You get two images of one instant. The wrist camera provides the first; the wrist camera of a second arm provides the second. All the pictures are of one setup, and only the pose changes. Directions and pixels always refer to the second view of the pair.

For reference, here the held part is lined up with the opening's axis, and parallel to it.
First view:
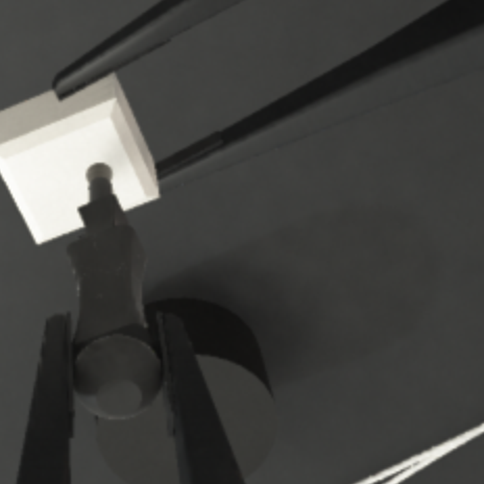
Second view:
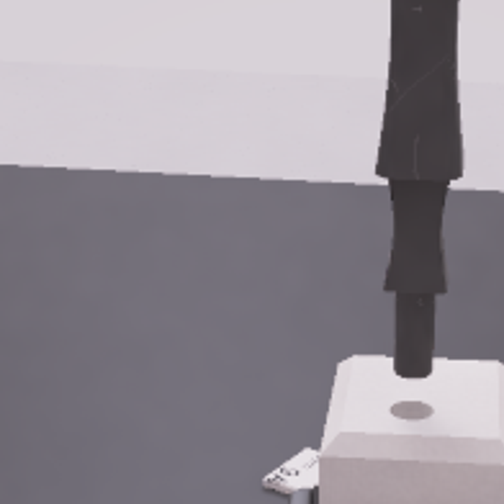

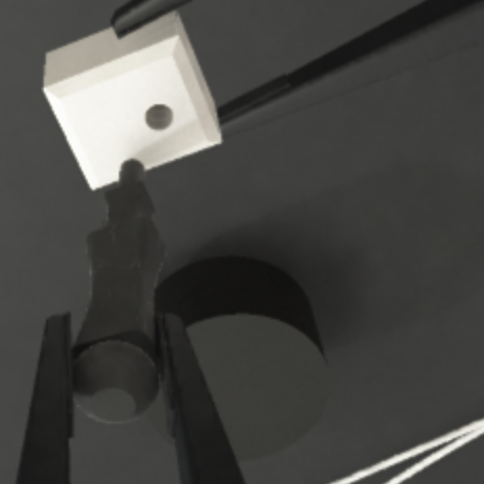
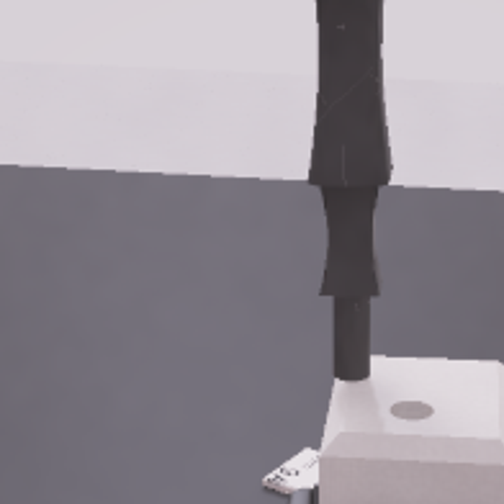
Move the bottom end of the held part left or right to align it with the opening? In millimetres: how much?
right, 7.2 mm
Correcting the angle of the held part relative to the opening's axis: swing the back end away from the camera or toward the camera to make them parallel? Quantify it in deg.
toward, 5°
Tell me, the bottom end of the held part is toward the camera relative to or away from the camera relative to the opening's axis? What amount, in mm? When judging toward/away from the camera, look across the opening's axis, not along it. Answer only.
away, 8.6 mm
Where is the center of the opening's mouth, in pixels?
[411, 410]

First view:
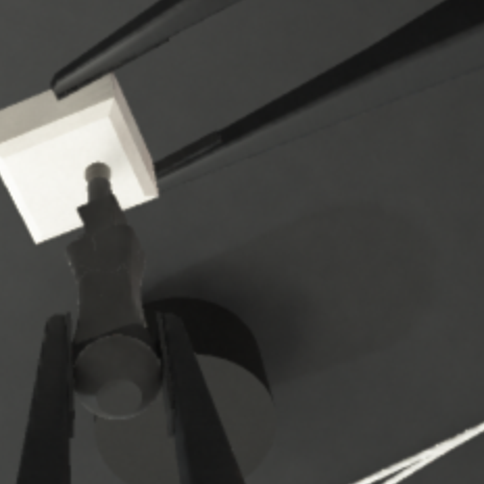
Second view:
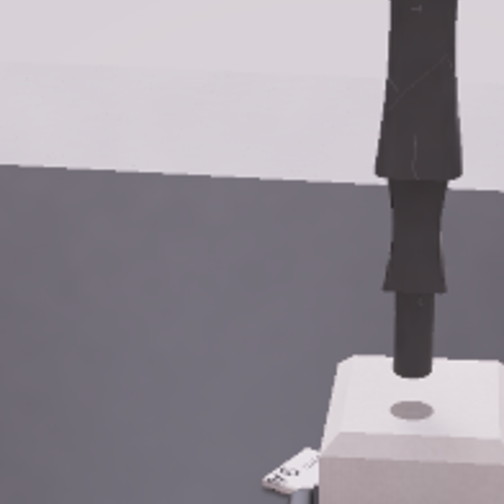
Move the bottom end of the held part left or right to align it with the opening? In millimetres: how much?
right, 0.1 mm
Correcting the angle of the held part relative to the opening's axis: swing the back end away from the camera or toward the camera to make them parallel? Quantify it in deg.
0°
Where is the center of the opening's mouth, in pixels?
[411, 410]

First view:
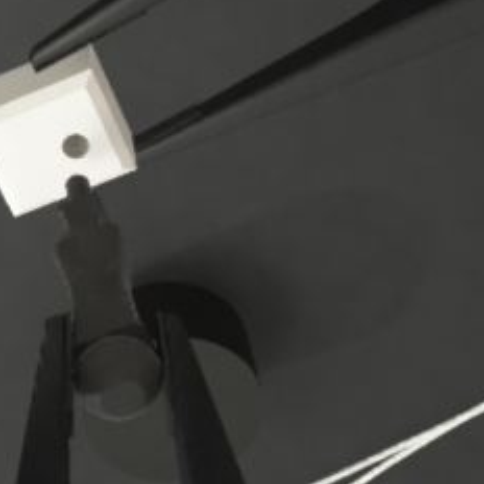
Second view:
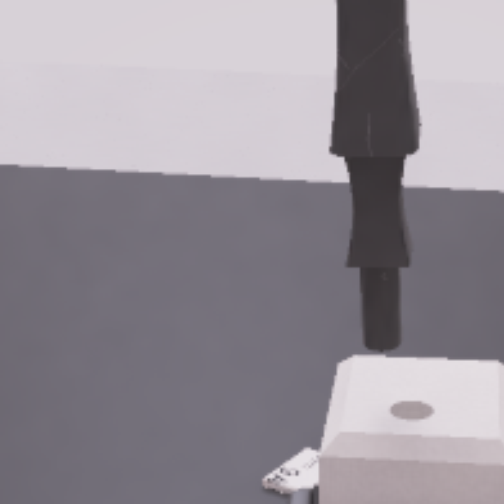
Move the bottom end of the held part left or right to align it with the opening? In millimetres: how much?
right, 3.6 mm
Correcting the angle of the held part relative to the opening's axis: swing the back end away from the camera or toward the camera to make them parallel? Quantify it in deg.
away, 4°
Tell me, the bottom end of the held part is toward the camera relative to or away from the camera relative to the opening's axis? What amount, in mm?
away, 1.6 mm
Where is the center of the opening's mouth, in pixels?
[411, 410]

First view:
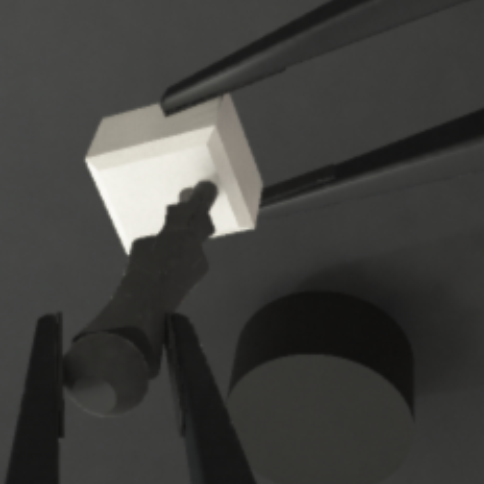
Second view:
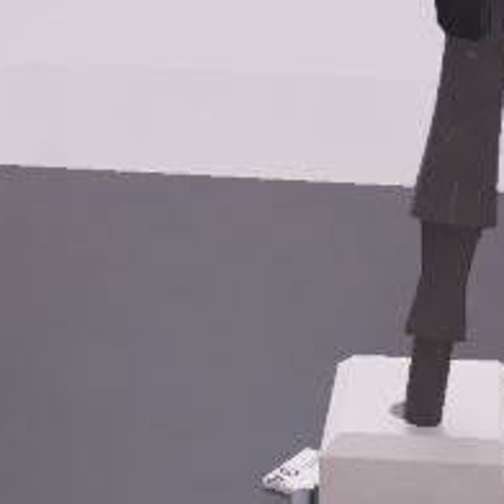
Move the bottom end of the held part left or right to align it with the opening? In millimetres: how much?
left, 1.2 mm
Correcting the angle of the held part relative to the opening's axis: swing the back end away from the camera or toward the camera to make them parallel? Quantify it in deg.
toward, 5°
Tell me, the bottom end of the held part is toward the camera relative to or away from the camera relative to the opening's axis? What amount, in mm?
toward, 3.3 mm
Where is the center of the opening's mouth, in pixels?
[411, 410]

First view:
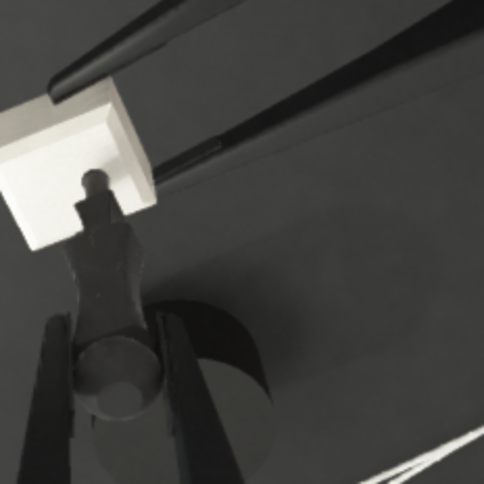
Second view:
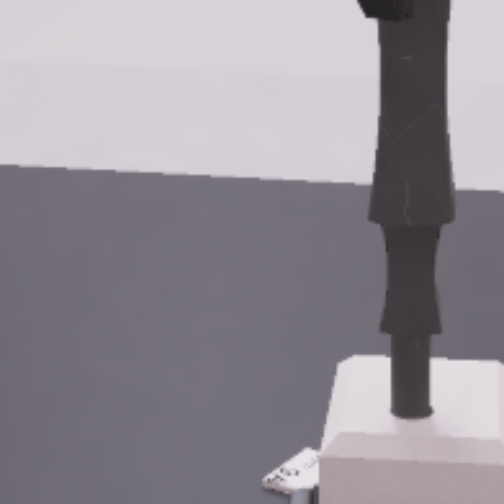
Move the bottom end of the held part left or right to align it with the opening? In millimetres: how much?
right, 0.1 mm
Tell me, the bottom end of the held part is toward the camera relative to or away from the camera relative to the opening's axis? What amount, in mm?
toward, 0.2 mm
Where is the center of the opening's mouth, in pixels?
[411, 410]
